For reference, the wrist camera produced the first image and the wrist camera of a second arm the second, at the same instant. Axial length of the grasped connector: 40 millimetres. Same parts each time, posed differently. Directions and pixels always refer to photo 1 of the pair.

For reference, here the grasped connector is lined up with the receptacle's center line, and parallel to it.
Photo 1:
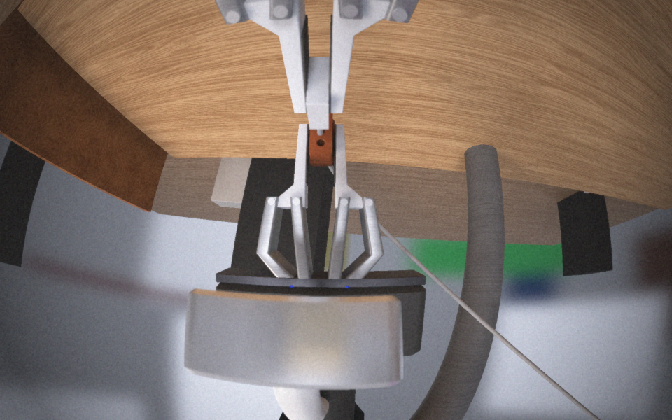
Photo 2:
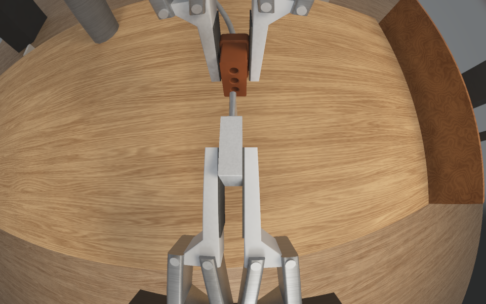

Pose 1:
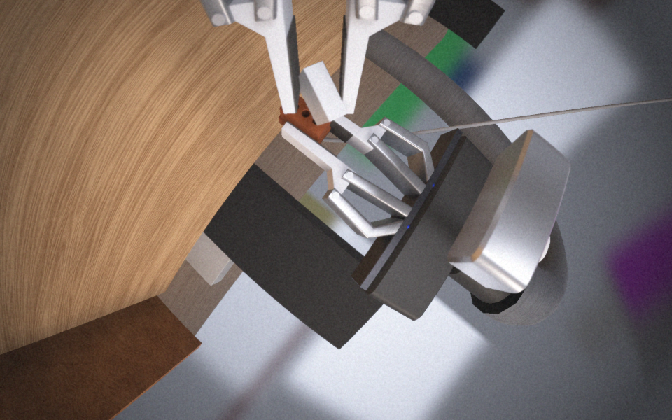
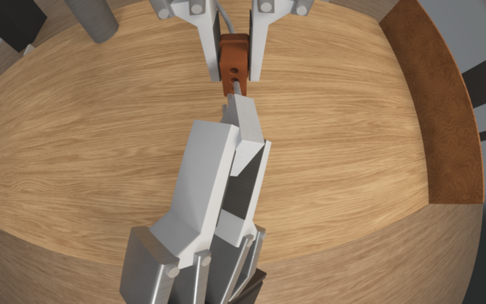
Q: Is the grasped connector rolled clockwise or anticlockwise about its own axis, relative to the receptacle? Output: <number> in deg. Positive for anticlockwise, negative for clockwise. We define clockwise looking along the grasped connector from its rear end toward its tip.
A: -26
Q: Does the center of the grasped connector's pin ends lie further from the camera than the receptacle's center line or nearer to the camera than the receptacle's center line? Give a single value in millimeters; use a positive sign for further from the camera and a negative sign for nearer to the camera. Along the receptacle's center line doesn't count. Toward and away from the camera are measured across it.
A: 1.8
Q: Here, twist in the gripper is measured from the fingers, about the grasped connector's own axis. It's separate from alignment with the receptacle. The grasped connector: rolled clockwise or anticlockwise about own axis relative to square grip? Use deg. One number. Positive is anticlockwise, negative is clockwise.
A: 27
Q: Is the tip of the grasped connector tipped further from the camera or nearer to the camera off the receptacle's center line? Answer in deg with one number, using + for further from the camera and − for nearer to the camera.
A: 14
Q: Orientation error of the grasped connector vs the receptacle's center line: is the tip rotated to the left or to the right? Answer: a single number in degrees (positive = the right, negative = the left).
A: -9
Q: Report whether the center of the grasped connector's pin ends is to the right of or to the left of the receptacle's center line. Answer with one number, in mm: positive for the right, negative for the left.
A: 1.0
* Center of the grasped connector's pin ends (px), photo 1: (308, 104)
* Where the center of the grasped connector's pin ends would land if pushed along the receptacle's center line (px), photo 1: (307, 110)

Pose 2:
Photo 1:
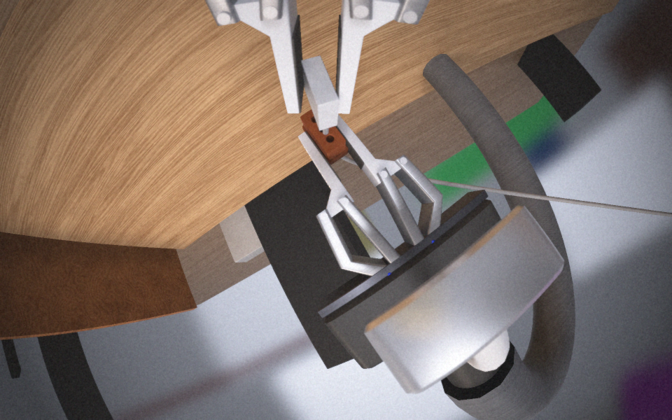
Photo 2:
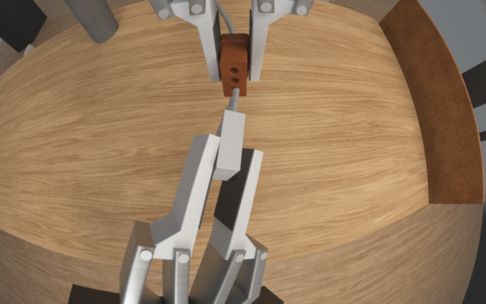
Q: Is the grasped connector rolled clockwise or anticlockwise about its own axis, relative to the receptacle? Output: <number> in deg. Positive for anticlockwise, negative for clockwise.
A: -16
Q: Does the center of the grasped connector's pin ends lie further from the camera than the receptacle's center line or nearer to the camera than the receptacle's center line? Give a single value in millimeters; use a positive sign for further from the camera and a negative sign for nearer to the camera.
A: 0.5
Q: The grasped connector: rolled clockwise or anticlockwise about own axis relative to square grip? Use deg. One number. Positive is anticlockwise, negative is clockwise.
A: 19
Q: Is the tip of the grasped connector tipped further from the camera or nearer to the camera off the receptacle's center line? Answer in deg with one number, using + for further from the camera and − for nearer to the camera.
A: -2
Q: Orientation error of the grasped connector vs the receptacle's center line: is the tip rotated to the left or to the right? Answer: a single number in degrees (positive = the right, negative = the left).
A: -5
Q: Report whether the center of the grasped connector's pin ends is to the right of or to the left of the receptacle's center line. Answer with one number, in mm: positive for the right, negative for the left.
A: 0.4
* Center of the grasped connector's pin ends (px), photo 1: (321, 119)
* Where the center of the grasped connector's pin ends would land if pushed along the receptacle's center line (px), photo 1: (323, 127)
